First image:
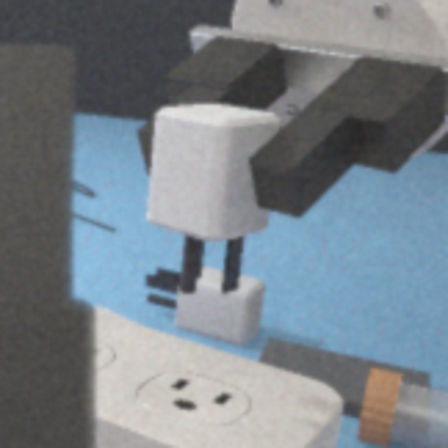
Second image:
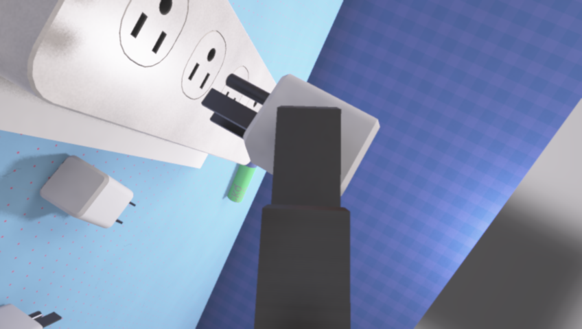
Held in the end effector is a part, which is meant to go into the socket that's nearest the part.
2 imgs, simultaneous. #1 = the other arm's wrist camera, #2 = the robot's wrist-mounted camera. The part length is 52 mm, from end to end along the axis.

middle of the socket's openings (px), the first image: [194, 397]
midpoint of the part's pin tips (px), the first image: [200, 288]
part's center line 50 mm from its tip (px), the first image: [218, 116]
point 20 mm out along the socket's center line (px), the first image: [202, 331]
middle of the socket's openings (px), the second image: [157, 20]
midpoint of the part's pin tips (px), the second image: [218, 92]
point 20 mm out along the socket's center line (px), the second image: [207, 46]
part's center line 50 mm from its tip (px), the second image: [351, 165]
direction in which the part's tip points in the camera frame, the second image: [-0.86, -0.49, 0.13]
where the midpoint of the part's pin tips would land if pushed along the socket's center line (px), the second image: [151, 57]
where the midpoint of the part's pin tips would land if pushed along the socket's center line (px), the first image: [188, 377]
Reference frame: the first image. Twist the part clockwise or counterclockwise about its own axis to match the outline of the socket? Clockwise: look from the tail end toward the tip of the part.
counterclockwise
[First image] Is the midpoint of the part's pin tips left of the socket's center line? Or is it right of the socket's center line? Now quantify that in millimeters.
left, 2 mm
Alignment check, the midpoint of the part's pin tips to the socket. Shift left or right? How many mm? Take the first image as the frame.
right, 2 mm
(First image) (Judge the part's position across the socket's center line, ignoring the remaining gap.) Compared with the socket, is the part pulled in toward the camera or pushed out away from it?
Pushed out
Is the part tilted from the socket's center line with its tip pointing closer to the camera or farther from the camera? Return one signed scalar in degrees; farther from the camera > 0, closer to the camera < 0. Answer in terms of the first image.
-1
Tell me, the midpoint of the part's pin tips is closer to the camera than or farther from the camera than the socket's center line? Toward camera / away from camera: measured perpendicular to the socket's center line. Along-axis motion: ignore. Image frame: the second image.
farther
